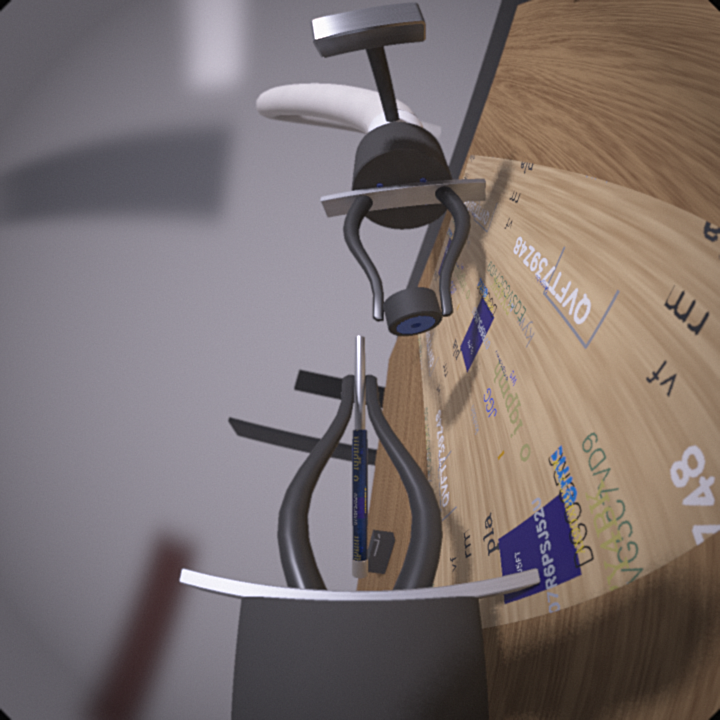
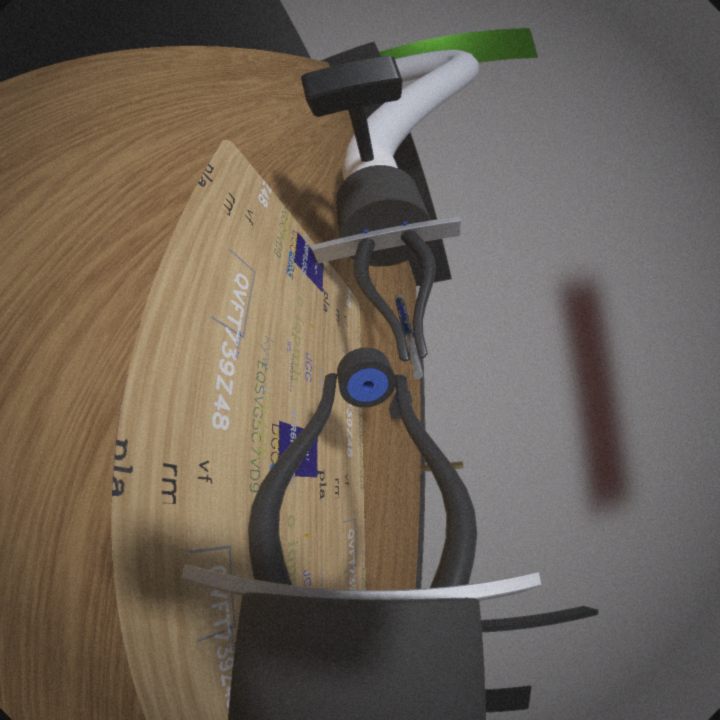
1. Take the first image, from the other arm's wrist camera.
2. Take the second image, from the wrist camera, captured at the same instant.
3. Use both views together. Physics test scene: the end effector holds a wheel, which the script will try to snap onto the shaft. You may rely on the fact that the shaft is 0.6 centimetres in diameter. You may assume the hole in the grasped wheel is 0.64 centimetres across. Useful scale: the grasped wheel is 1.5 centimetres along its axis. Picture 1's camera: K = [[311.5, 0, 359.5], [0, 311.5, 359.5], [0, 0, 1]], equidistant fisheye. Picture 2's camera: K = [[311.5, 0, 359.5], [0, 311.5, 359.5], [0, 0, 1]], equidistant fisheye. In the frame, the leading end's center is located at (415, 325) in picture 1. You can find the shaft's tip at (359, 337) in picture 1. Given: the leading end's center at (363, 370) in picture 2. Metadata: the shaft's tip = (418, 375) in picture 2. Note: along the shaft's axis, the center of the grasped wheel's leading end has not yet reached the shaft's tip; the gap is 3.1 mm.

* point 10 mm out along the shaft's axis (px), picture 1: (359, 321)
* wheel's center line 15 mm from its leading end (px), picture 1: (409, 301)
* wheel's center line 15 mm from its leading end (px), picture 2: (367, 385)
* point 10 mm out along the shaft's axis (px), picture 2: (420, 384)
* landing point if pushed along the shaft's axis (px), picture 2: (363, 367)
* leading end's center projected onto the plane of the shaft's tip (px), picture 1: (416, 330)

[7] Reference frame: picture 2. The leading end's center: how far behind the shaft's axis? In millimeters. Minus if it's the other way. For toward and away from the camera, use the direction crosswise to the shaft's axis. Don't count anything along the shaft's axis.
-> -9.7

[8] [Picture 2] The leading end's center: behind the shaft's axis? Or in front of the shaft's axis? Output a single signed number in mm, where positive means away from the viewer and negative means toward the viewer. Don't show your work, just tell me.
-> -9.7

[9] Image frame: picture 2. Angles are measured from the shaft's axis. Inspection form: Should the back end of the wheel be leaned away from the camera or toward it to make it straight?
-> The back end should be leaned 2.6° toward the camera.

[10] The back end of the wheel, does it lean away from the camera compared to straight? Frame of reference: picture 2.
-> Yes

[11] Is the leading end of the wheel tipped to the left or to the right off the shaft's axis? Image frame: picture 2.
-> left

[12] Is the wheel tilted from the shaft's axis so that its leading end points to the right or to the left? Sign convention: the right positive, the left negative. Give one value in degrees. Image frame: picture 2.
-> -9.7

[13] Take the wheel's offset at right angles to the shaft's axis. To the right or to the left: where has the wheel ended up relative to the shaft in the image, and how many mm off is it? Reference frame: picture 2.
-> To the left, 31.8 mm

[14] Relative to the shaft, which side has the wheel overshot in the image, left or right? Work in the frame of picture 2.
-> Left

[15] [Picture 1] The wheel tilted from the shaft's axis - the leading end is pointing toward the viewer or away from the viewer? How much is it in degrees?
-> toward, 2.5 degrees

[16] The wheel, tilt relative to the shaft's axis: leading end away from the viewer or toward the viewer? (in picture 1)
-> toward
